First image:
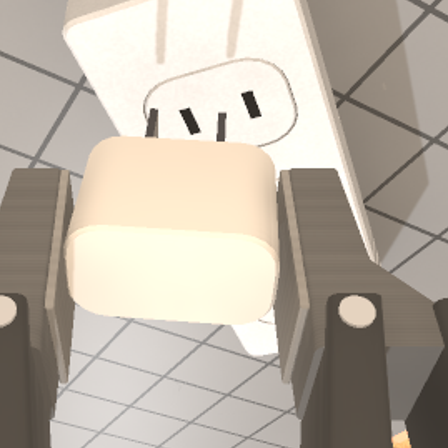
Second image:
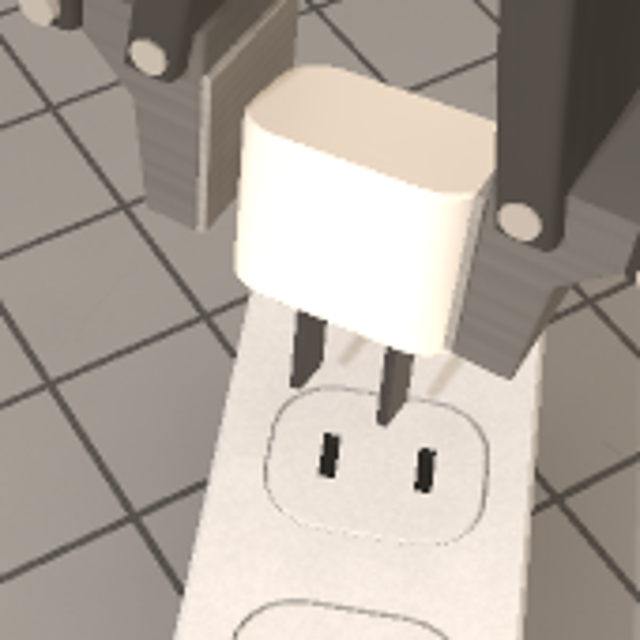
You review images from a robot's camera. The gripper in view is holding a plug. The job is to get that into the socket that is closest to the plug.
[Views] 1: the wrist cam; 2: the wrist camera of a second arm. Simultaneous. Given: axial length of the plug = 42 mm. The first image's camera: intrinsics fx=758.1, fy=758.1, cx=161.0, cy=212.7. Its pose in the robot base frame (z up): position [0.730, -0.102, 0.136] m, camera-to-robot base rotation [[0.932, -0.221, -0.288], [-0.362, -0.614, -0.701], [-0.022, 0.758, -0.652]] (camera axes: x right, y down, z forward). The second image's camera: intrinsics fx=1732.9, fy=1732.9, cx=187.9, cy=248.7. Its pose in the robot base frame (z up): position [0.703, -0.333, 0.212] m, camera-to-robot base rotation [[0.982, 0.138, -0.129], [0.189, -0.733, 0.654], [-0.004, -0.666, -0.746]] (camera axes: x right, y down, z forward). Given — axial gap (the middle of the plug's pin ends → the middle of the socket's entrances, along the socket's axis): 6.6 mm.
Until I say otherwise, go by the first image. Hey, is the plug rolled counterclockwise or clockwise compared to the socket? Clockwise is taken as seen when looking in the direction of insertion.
Clockwise
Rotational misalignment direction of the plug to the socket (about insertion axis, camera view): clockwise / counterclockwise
clockwise
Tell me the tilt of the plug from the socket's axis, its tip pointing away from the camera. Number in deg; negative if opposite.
10
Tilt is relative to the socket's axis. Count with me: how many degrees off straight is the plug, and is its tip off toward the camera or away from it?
10 degrees, away from the camera.
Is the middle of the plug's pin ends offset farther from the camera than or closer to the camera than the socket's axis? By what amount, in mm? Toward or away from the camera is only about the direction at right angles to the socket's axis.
Closer, 4 mm
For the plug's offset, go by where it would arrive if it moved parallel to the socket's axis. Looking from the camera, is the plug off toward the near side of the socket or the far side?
Near side
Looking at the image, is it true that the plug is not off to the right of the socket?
Yes
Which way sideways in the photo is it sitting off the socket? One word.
left
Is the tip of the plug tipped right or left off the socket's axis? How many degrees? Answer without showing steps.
Right, 3 degrees
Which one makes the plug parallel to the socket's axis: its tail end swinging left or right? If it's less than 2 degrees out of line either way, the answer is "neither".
Right
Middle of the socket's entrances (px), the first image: (220,113)
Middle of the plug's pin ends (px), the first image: (187,123)
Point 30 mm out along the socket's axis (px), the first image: (225,230)
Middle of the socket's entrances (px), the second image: (377,462)
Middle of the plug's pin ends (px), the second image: (348,395)
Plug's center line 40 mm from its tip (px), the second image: (378,143)
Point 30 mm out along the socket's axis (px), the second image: (396,318)
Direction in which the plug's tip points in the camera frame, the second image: [-0.03, 0.79, 0.61]
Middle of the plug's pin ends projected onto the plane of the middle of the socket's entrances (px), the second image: (345,425)
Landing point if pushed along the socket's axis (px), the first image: (187,100)
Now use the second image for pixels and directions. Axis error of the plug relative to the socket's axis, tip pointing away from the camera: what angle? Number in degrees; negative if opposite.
-11
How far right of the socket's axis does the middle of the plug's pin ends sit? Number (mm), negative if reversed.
-5
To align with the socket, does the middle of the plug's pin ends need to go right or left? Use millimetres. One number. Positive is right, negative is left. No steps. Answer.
5
